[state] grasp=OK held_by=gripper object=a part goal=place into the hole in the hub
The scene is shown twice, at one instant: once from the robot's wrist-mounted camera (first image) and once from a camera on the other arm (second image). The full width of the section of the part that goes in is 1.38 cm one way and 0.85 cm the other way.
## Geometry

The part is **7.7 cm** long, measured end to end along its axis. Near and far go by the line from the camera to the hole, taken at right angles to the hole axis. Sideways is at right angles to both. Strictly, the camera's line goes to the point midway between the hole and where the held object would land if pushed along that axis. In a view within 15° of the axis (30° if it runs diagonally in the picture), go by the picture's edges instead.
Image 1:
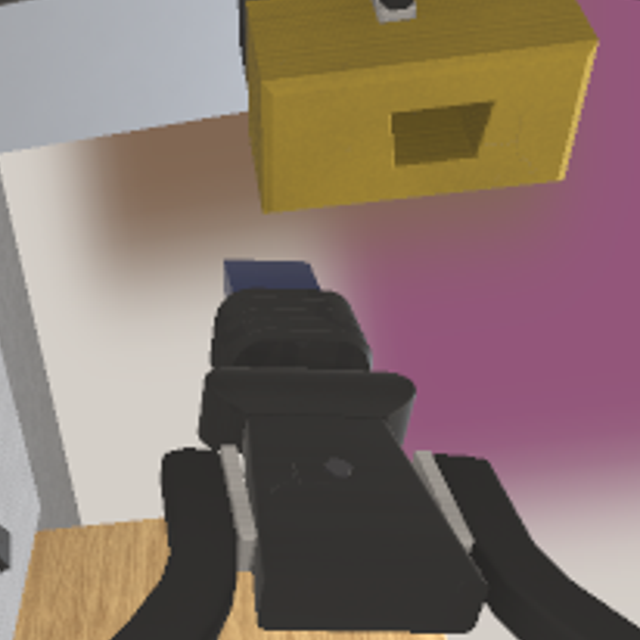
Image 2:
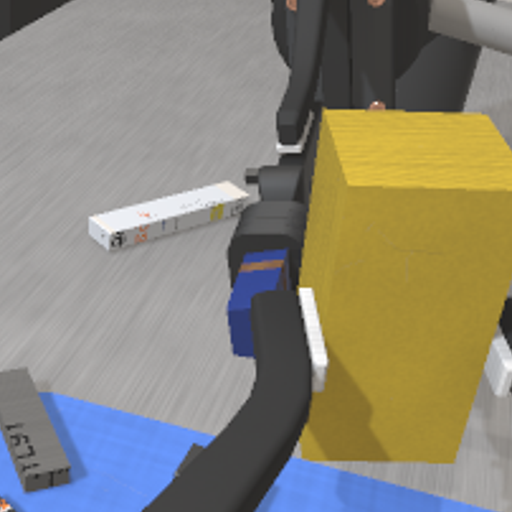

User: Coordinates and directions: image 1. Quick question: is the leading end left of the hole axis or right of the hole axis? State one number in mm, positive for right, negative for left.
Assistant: -31.1

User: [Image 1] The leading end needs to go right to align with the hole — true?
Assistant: yes

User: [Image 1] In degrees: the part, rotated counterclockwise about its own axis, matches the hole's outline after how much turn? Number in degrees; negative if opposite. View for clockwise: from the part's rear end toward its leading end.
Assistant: 10

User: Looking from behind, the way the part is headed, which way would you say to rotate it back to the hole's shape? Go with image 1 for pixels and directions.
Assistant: Counterclockwise.

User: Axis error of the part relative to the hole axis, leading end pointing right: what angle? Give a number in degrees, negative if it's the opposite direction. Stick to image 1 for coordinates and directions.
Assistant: -6

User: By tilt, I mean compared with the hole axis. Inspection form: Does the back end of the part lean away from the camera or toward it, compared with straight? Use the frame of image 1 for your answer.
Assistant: The back end leans 14° toward the camera.

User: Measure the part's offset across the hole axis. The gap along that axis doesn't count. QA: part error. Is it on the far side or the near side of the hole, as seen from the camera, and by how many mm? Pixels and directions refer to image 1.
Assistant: Far side, 10.7 mm
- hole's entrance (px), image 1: (439, 136)
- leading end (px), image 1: (261, 283)
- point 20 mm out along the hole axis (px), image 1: (468, 219)
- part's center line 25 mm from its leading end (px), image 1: (287, 360)
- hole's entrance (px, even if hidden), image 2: (378, 232)
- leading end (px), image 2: (250, 334)
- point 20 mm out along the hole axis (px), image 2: (358, 174)
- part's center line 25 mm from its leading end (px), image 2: (274, 260)
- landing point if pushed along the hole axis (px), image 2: (254, 363)
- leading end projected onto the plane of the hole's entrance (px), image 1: (256, 248)

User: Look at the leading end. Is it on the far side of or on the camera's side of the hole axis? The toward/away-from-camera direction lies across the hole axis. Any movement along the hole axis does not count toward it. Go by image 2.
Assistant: far side

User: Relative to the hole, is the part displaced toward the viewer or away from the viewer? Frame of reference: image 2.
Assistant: Away from the viewer
